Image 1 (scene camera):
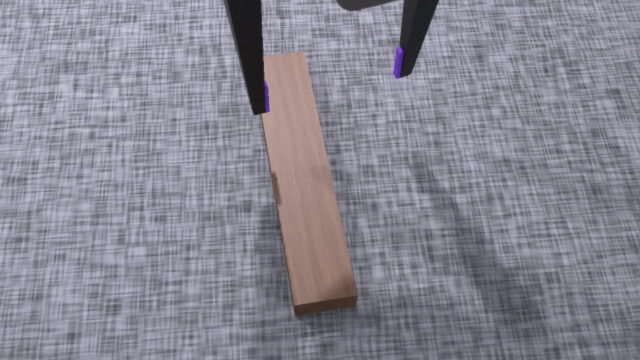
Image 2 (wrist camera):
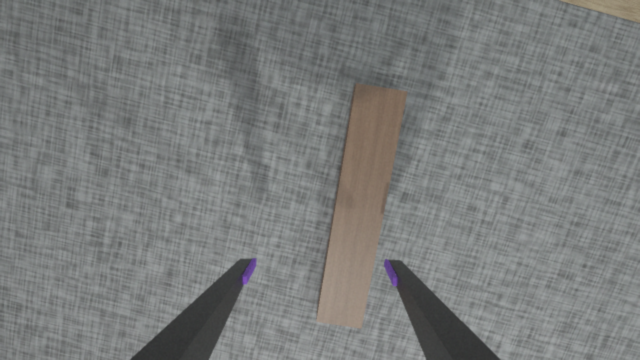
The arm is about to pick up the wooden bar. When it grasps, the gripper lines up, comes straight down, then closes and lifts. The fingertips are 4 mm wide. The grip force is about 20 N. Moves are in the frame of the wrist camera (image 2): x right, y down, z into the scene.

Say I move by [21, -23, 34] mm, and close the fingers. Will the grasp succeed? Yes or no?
Yes

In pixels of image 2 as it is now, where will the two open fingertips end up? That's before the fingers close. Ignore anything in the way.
[300, 209] and [404, 210]

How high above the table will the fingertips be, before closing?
5 mm

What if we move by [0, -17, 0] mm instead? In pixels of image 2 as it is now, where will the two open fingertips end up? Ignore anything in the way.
[256, 228] and [384, 229]

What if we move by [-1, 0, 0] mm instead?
[254, 261] and [381, 262]
